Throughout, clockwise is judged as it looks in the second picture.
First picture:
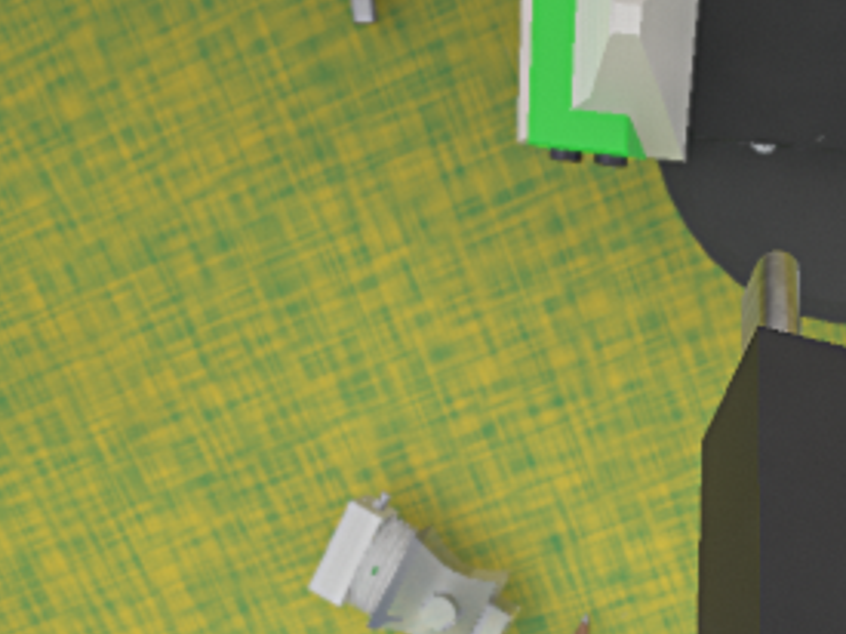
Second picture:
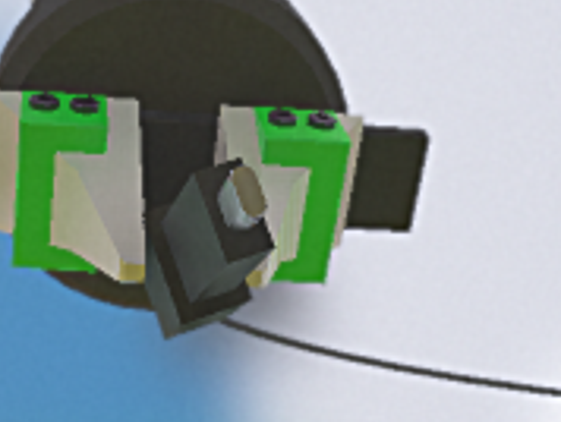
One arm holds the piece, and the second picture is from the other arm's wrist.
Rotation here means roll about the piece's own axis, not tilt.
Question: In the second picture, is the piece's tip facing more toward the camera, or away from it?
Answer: toward

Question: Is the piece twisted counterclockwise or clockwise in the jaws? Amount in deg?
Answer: counterclockwise, 22°
